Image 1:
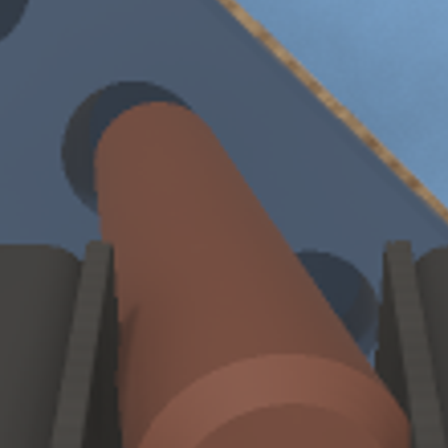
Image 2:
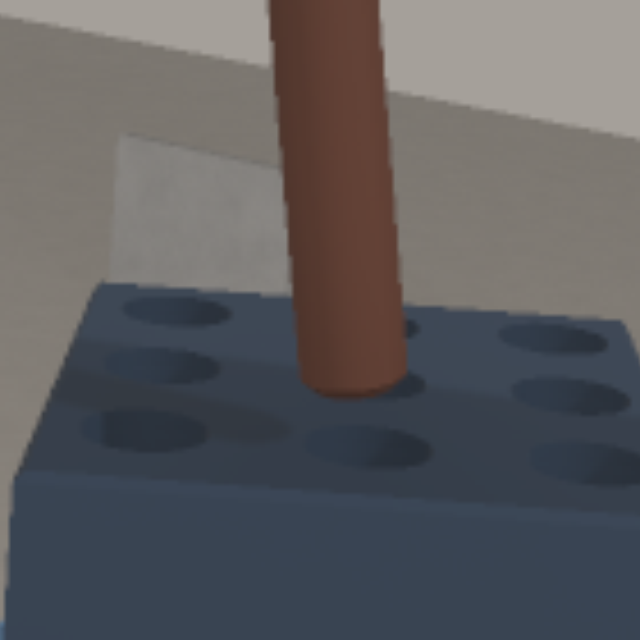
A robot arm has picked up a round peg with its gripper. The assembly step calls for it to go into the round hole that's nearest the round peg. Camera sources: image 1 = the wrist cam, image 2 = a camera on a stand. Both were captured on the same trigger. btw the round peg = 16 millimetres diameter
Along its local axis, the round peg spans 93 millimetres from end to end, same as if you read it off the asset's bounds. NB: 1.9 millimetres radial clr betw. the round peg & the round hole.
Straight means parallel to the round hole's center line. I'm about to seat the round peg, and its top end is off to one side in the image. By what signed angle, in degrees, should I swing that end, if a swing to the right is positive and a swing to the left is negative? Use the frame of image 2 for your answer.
8.6°

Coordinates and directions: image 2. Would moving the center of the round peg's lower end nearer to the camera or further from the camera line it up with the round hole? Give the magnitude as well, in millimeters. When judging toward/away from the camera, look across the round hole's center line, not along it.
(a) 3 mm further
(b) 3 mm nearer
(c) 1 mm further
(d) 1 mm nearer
a

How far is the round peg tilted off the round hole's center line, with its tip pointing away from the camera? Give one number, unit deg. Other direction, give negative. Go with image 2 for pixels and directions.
+3.3

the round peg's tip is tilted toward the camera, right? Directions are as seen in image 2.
no
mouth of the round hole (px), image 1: (133, 153)
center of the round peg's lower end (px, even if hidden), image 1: (157, 161)
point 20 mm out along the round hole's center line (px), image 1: (117, 174)
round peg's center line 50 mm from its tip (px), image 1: (197, 275)
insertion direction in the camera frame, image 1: [0.00, 0.01, 1.00]
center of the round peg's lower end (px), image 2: (354, 385)
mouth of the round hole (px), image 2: (367, 446)
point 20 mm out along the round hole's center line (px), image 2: (377, 315)
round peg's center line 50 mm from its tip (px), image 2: (327, 53)
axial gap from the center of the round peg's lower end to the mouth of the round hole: 10 mm
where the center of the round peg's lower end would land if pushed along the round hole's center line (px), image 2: (349, 451)
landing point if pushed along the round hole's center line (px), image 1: (162, 152)

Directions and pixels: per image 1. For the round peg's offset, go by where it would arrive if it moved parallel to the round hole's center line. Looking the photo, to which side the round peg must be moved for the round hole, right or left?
Left

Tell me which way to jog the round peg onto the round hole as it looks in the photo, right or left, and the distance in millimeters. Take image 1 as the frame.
Left, 4 millimeters
